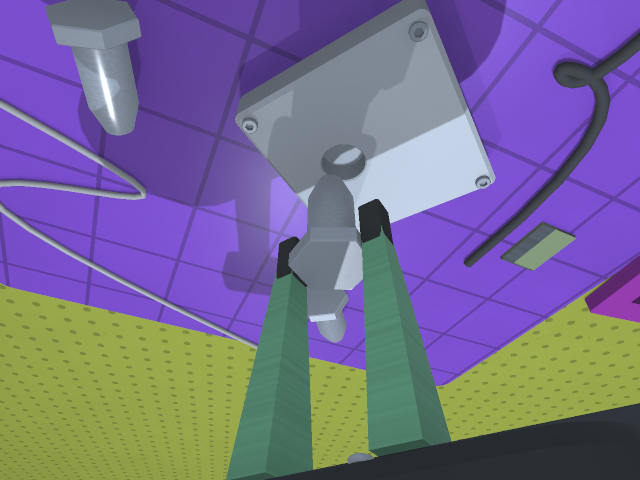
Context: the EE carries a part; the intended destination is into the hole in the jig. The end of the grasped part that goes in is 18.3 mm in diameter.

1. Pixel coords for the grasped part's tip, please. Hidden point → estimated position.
[330, 184]

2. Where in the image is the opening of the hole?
[343, 163]

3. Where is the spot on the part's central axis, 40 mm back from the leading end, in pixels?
[332, 256]

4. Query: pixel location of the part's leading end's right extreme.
[343, 184]

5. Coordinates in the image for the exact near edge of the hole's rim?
[343, 145]

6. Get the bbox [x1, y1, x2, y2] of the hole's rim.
[321, 145, 365, 180]

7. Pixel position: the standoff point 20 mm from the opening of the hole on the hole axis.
[344, 194]

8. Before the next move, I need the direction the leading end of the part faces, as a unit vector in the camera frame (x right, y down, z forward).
[0.00, -0.72, 0.69]

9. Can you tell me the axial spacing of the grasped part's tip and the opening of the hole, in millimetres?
10 mm

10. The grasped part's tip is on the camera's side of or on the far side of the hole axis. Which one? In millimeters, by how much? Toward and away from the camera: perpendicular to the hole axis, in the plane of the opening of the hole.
far side, 3 mm

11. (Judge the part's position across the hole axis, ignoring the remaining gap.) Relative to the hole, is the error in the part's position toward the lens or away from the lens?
Away from the lens
